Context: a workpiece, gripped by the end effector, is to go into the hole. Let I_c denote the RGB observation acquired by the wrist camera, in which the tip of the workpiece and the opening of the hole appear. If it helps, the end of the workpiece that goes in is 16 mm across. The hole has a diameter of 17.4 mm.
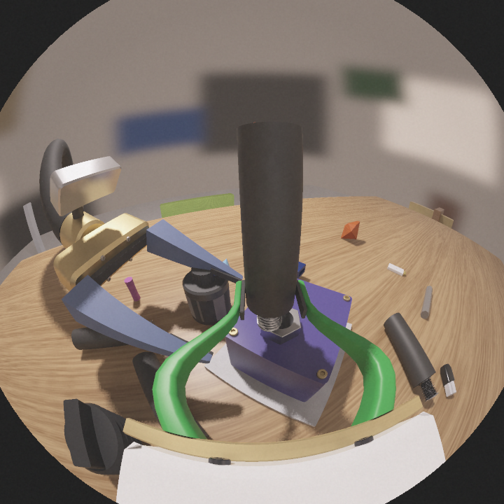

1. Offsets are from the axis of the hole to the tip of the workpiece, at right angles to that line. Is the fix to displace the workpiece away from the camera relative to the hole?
Yes
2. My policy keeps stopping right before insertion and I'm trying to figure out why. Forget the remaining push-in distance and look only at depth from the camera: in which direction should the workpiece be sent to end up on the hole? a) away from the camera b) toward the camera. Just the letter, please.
a
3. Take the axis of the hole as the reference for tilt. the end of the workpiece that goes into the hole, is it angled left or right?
right
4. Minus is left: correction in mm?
7.1 mm
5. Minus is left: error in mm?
-7.1 mm
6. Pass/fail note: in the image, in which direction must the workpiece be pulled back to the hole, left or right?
Right
